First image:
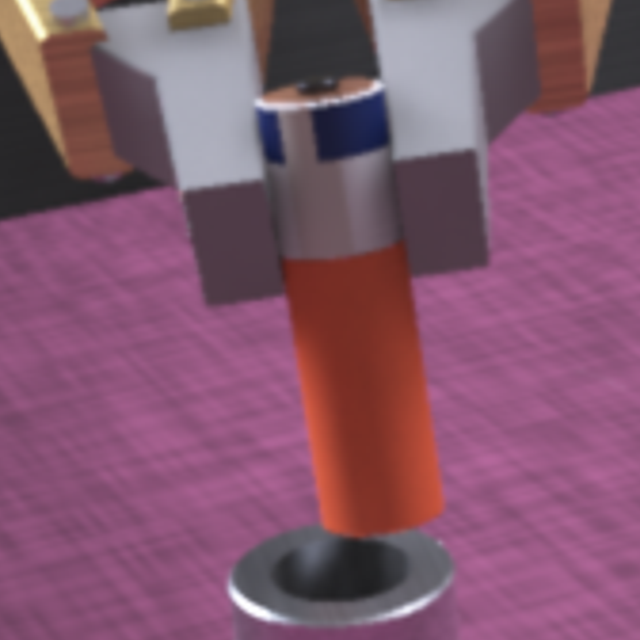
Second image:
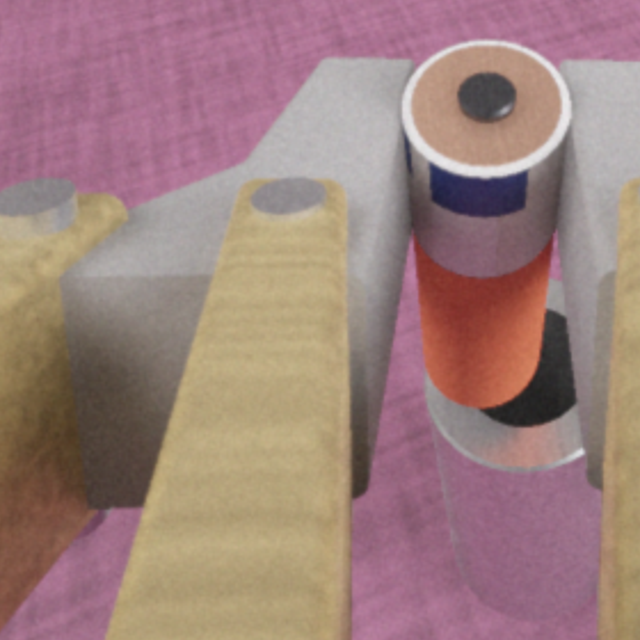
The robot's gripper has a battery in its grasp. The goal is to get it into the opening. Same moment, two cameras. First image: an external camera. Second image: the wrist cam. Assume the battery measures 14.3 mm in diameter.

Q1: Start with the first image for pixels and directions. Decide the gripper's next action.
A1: Tilt the battery's upper end 4° right and 9° to the near side, pivoting on its tip. Move the battery 5.4 mm left and 1.1 mm to the near side. Then push it straight in.
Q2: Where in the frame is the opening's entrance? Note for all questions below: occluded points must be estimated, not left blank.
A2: [341, 569]
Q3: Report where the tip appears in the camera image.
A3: [384, 518]
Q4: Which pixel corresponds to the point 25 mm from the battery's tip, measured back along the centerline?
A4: [352, 309]
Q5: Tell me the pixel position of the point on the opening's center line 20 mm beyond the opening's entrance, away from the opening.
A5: [328, 413]
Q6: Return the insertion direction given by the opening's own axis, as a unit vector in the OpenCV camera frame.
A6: [0.05, 0.87, 0.49]
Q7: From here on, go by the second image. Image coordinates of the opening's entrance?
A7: [527, 363]
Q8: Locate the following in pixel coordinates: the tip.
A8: [481, 348]
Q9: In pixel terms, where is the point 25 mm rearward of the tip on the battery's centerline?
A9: [484, 247]
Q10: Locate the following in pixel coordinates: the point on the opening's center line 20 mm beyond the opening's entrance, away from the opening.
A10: [521, 266]
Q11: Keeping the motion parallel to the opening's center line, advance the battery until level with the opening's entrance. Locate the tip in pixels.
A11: [484, 373]
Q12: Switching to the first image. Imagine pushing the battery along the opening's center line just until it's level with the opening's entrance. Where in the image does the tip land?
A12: [387, 561]
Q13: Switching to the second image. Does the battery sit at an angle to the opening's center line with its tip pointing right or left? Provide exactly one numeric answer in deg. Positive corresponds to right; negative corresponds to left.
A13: -3
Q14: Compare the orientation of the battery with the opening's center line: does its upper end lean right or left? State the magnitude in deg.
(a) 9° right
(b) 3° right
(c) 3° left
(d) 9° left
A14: b
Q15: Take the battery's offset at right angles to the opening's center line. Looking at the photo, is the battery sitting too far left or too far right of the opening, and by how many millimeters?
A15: Too far left, 5.5 mm
